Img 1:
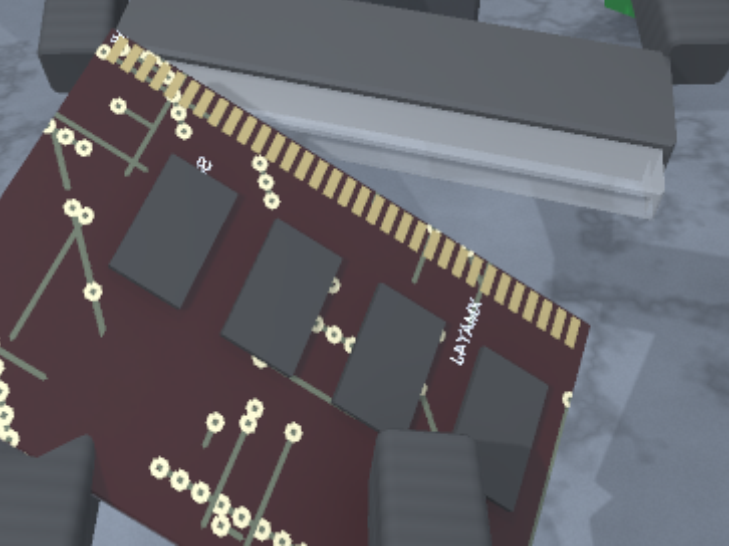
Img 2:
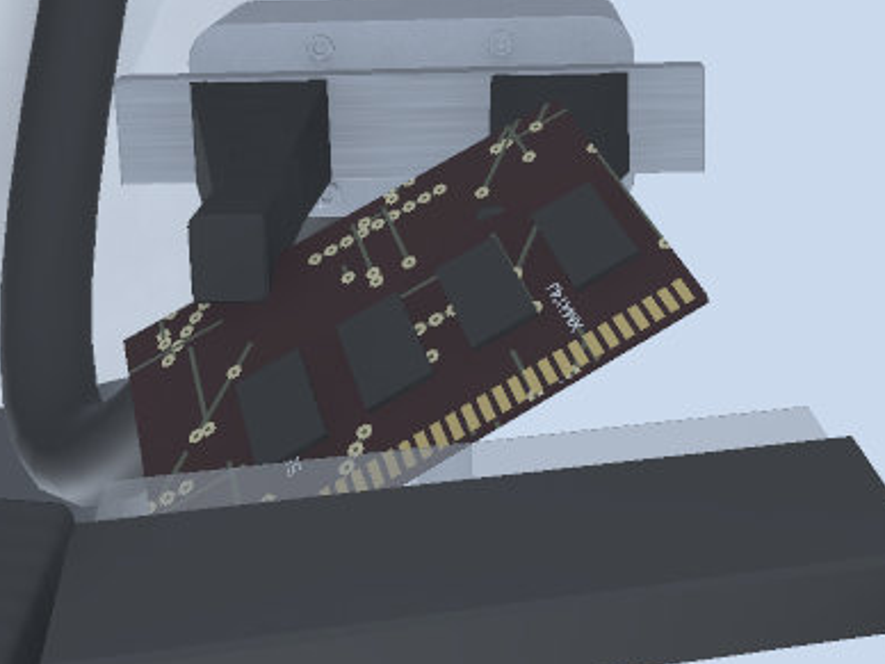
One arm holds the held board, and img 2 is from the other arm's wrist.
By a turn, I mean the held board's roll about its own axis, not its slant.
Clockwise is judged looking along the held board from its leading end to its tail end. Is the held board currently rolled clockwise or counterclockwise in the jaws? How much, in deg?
counterclockwise, 19.3°

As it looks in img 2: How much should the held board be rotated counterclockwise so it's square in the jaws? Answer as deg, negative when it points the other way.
-19.3

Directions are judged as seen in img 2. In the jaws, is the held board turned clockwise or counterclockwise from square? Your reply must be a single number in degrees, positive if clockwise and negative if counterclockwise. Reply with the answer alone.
-19.3

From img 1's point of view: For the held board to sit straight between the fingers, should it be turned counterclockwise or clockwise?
counterclockwise
